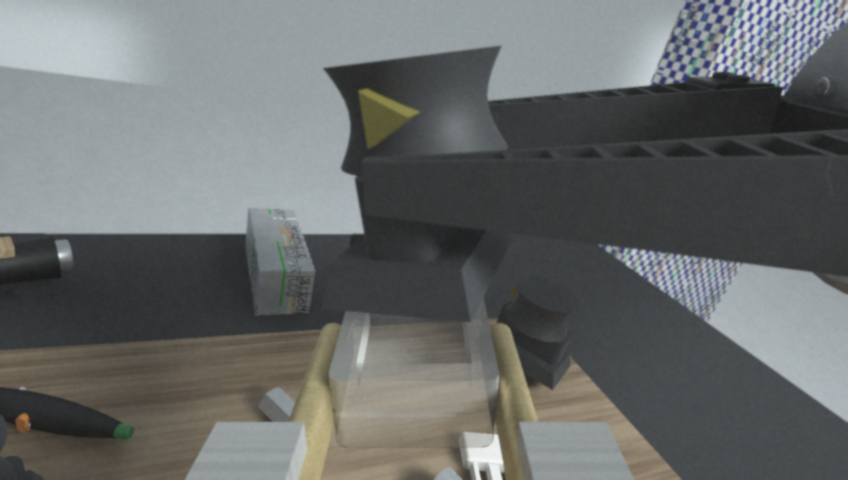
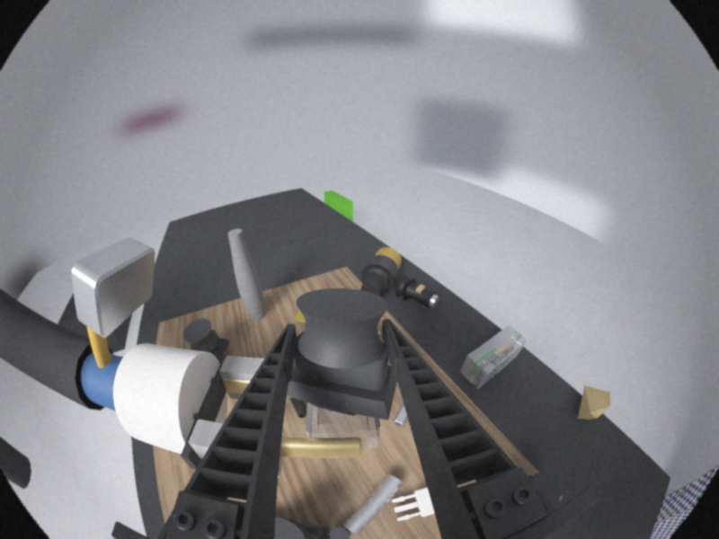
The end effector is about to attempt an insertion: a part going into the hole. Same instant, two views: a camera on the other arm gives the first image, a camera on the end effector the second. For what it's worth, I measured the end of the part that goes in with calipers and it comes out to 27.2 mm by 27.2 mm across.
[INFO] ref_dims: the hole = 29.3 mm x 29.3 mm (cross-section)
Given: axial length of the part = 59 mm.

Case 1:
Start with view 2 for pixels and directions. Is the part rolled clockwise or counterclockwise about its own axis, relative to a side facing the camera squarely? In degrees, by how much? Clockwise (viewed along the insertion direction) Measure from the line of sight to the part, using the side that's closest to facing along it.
clockwise, 17°
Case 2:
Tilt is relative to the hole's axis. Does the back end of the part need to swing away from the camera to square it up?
No
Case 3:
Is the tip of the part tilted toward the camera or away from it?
toward
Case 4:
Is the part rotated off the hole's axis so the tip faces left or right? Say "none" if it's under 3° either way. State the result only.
left
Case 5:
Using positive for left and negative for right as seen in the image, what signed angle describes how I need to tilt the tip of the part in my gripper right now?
-4°
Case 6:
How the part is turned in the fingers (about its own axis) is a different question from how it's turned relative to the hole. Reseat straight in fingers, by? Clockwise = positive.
-20°
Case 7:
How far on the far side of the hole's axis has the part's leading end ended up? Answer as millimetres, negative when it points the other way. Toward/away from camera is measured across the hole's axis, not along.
-7
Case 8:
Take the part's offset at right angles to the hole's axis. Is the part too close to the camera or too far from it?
Too close
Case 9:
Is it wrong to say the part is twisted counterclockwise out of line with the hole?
Yes
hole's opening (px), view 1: (415, 328)
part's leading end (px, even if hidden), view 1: (440, 288)
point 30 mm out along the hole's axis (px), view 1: (414, 231)
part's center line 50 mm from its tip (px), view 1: (417, 97)
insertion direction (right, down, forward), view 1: [0.00, 0.91, 0.42]
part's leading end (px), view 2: (340, 399)
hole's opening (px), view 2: (341, 404)
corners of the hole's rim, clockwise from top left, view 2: (318, 388), (362, 386), (368, 421), (317, 424)
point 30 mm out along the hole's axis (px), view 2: (338, 370)
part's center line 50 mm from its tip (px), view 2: (341, 319)
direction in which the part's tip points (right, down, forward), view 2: [-0.05, 0.97, 0.24]
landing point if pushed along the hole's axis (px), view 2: (341, 413)
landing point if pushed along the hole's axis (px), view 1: (439, 330)
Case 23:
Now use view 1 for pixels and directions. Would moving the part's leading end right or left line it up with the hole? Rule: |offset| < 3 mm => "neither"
left
